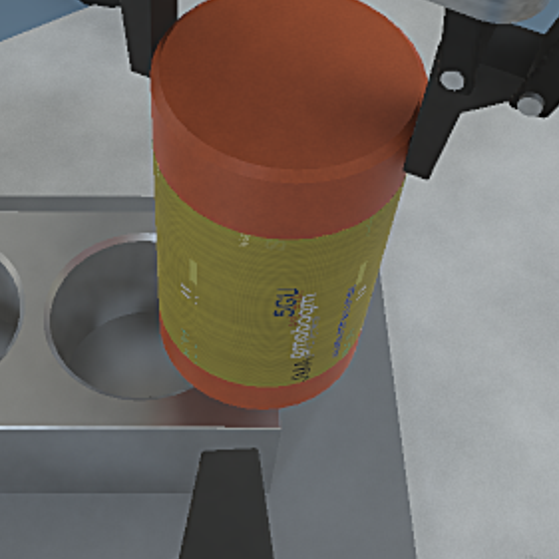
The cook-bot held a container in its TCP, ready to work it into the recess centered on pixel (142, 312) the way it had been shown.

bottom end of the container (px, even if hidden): [258, 323]
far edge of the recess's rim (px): [146, 237]
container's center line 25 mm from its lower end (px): [264, 278]
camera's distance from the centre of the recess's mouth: 33.9 cm
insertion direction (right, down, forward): [-0.01, 0.56, 0.83]
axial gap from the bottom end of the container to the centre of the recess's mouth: 0.024 m
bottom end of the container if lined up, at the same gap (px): [139, 273]
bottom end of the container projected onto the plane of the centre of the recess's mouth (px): [254, 360]
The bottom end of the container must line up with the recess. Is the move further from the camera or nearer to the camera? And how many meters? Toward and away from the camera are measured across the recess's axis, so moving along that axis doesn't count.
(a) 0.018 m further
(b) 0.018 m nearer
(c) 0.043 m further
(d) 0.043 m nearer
a
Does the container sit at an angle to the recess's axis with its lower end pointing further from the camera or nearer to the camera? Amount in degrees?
0°
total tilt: 0°
